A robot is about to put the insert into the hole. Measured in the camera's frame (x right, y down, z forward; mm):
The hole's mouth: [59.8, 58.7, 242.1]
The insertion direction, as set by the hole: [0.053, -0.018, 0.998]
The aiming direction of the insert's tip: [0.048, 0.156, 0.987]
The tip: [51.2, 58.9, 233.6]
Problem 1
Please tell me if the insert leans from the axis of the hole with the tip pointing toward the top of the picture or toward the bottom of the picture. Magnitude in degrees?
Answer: down, 10°
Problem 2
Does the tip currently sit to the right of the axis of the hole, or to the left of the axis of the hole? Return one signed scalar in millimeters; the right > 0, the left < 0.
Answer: -8.1
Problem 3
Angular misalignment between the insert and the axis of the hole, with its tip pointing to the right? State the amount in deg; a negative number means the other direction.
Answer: 0
